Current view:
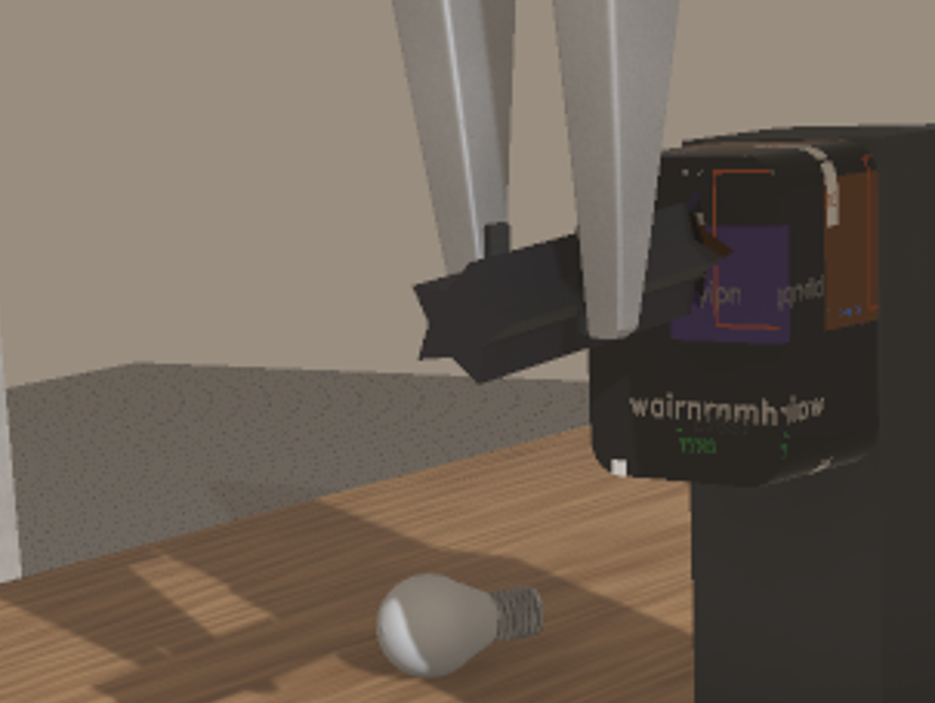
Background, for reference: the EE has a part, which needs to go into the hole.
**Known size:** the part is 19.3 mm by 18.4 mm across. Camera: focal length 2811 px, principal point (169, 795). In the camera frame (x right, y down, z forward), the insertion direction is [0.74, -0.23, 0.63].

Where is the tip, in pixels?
(672, 258)

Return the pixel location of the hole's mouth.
(683, 250)

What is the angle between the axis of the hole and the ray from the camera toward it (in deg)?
38°

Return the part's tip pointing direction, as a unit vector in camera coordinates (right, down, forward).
[0.64, -0.29, 0.71]

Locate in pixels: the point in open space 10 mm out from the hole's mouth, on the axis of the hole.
(648, 256)

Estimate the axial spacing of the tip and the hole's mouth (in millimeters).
9.9 mm

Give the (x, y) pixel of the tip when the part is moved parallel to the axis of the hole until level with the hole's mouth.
(707, 252)

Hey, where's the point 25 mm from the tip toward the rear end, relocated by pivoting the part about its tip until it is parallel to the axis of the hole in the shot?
(579, 275)

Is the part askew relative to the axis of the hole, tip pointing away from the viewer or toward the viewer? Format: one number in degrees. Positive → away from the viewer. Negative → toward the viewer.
7

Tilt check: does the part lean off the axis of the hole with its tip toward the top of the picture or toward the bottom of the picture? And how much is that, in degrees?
up, 4°

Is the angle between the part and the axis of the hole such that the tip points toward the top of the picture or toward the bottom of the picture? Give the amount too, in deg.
up, 4°

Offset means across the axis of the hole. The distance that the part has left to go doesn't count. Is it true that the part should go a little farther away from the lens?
Yes
